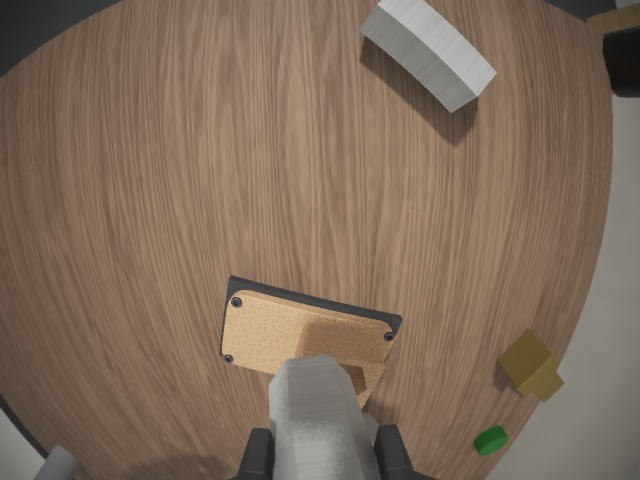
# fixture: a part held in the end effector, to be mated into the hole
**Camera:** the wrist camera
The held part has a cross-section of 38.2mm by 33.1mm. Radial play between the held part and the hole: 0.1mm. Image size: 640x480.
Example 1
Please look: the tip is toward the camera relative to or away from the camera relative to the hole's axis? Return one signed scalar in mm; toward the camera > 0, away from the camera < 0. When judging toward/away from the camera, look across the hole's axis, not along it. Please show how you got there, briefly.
Tip at (309, 381), hole at (335, 384)
Gap along the axis ≈ 17.1 mm
Pushed straight in, it lands at (310, 357)
Its miss has a component of 27.7 px toward the camera
Scale that way ≈ 1.29 px/mm
Offset = 27.7 / 1.29 = 21.5 mm
So: 21.5
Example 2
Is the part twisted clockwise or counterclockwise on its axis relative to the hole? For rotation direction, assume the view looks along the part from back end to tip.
counterclockwise
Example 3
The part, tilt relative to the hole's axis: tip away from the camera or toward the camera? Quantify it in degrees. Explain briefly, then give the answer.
If it were straight, the part would be seen about 47° from end-on
It's seen about 49° from end-on
Its back end leans 49 - 47 = 2° away from the camera, so its tip points toward the camera
So: 2° toward
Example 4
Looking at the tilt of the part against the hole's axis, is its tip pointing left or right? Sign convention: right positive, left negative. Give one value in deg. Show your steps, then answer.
Tip at (309, 381)
30 mm back along its center line: (319, 434)
If it were straight, that would be at (308, 433)
The difference has a component of 10.5 px right
At about 2.58 px/mm, that's 10.5 / 2.58 = 4.1 mm
Its back end leans asin(4.1 / 30) = 8° that way, so its tip points left
So: -8
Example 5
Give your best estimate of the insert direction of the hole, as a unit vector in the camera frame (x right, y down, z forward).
[-0.01, -0.31, 0.95]
